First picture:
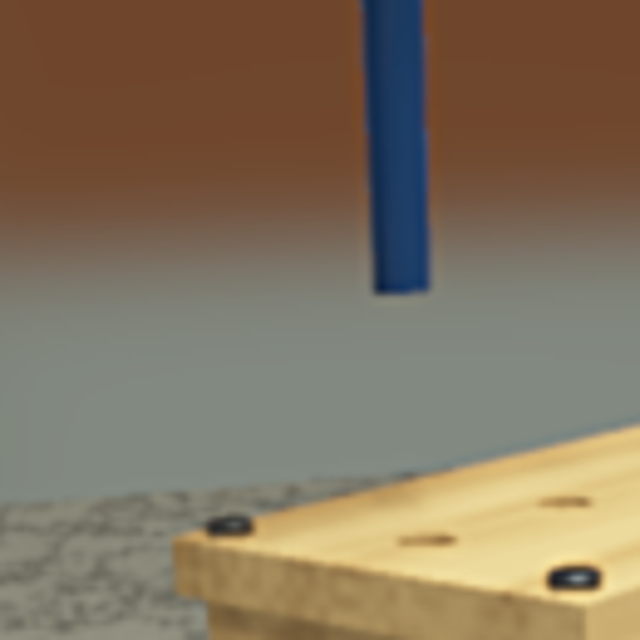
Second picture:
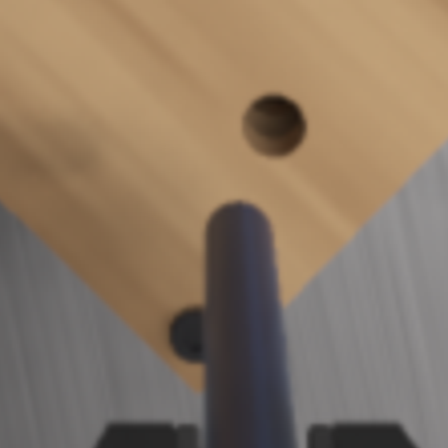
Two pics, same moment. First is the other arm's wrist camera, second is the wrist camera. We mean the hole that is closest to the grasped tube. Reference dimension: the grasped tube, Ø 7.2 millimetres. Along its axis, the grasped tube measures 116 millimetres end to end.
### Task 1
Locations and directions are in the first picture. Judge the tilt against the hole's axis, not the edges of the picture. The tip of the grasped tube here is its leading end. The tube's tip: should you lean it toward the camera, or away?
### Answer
toward
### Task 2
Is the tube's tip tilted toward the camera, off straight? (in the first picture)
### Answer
No.
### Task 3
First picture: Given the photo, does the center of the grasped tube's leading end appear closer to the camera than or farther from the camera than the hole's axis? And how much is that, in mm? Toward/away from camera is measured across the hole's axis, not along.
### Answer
4.0 mm farther
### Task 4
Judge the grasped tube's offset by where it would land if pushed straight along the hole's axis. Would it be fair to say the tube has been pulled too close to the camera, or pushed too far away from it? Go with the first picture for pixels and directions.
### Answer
pushed
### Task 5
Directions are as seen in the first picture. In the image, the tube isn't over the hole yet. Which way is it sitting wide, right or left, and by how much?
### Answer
Left, 2.1 mm
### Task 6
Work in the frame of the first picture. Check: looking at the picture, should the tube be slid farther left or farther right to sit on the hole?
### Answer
Farther right
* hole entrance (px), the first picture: (426, 540)
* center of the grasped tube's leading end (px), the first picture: (401, 291)
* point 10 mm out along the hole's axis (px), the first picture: (423, 459)
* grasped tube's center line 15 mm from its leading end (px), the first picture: (397, 156)
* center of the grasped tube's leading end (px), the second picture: (239, 235)
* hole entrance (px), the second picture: (274, 126)
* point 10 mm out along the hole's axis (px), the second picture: (275, 153)
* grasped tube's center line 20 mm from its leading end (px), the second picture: (244, 322)
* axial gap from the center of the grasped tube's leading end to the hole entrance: 29.4 mm
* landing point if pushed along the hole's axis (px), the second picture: (240, 141)
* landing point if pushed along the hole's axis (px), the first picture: (410, 535)
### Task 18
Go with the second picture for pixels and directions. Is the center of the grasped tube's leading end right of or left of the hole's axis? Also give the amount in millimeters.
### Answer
4.1 mm left
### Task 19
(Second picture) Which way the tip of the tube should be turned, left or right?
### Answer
It should be turned to the right.
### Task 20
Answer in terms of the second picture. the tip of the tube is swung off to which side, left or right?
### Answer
left
